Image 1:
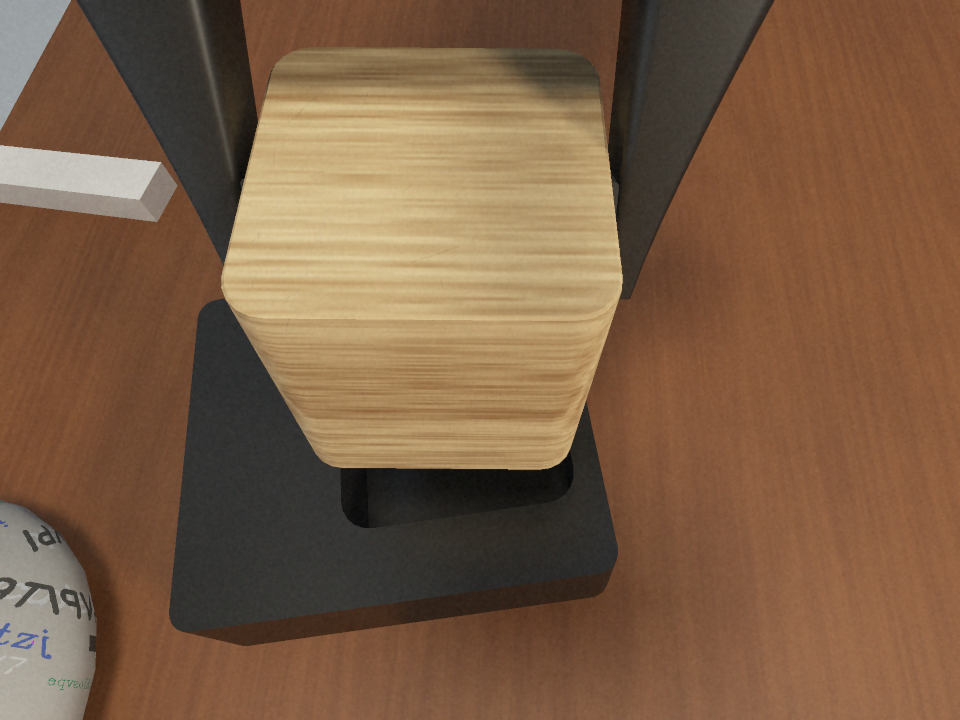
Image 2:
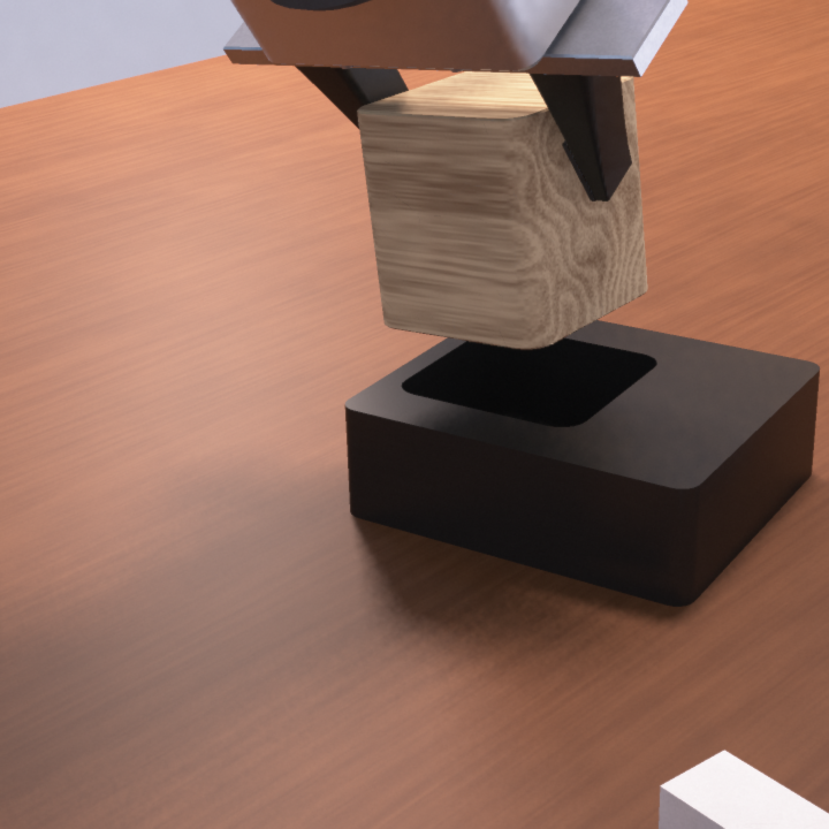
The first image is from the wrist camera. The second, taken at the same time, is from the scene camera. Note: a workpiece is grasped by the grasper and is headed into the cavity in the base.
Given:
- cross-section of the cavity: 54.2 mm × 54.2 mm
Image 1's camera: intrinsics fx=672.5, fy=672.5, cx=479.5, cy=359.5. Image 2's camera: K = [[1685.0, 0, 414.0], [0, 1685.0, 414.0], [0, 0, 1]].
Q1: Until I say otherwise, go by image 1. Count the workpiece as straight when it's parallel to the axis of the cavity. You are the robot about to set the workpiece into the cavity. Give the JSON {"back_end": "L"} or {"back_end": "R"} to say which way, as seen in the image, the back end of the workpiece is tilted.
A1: {"back_end": "R"}
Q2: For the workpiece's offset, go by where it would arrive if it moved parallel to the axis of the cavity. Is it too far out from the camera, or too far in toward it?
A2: Too far out from the camera, 3.0 mm.
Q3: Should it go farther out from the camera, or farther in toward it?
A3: Farther in toward the camera, 3.0 mm.
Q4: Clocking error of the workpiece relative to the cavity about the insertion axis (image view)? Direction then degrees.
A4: CW 7 deg
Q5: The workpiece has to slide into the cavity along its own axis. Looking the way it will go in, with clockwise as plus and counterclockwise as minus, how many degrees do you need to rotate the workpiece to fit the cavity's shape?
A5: -7°
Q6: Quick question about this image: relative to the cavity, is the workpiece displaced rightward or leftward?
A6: It's displaced rightward.
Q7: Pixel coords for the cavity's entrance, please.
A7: (448, 406)
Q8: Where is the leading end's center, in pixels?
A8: (445, 354)
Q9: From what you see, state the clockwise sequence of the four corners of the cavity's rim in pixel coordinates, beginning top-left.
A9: (337, 329), (540, 298), (579, 498), (341, 532)
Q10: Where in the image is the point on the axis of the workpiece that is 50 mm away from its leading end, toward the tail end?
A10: (431, 196)
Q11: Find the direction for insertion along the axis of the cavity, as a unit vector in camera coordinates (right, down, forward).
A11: [0.10, 0.47, 0.88]
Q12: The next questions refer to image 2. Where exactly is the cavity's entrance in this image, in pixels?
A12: (530, 373)
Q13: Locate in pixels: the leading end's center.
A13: (516, 307)
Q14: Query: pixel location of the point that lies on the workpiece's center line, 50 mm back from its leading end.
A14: (497, 118)
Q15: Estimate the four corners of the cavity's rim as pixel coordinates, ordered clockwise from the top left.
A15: (390, 389), (494, 323), (666, 358), (573, 431)
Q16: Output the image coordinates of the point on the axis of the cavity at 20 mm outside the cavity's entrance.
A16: (530, 303)
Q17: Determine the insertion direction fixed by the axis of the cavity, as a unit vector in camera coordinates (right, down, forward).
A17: [0.03, 0.91, 0.41]
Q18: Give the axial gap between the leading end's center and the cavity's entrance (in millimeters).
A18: 19.8 mm
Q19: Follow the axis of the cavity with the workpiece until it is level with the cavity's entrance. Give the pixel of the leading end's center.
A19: (516, 376)
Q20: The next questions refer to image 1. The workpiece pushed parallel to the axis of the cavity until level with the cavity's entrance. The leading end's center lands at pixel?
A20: (456, 392)
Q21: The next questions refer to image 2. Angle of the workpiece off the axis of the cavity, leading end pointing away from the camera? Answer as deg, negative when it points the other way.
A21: -3
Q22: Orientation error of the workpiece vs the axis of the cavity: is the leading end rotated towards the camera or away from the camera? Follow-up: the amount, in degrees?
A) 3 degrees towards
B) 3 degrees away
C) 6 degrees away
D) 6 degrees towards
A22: A
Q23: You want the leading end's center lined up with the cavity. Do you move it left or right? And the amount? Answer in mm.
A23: Right, 3.9 mm
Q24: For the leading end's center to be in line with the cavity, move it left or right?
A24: Right
